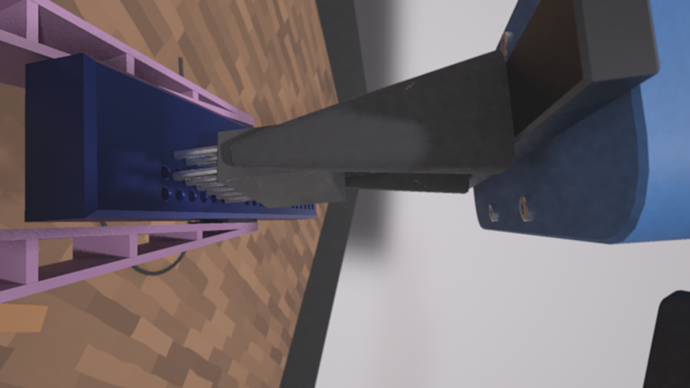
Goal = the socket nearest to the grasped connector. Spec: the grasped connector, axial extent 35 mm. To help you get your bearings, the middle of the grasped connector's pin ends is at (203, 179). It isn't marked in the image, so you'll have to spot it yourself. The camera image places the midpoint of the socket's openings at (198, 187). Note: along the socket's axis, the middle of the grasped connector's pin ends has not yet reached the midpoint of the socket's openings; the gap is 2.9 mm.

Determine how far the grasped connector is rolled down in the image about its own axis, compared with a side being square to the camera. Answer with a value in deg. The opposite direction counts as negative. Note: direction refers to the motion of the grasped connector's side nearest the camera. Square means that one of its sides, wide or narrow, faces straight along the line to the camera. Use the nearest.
-18

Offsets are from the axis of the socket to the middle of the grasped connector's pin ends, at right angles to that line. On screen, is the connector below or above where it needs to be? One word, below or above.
above

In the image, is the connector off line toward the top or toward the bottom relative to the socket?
Toward the top

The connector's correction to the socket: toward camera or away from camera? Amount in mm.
Away from camera, 1.5 mm.

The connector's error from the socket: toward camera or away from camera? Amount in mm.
Toward camera, 1.5 mm.

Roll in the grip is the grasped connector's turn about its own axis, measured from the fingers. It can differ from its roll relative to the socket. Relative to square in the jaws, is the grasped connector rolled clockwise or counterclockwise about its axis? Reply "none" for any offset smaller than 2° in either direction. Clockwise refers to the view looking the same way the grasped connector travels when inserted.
Clockwise

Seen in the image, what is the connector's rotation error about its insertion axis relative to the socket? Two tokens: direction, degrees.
clockwise 9

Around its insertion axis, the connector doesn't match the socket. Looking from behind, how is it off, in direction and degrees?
Clockwise by 9°

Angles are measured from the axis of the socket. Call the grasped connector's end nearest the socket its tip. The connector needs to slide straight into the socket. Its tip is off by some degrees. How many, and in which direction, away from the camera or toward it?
5 degrees, toward the camera.

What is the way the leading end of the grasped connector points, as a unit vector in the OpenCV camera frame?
[-0.98, 0.10, 0.16]

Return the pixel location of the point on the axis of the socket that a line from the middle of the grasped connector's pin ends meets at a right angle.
(207, 186)

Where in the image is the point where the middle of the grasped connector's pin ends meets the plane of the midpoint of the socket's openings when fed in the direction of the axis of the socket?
(194, 180)

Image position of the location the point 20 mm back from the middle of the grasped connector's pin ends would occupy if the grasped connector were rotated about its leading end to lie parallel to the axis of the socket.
(274, 173)
